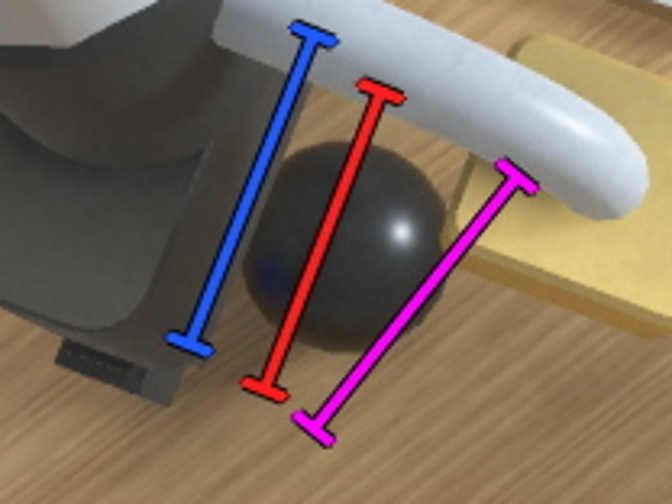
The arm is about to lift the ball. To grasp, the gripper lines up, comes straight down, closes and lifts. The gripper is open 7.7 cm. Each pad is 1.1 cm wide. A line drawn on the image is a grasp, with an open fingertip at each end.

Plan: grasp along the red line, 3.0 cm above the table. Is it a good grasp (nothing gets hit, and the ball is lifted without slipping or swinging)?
Yes
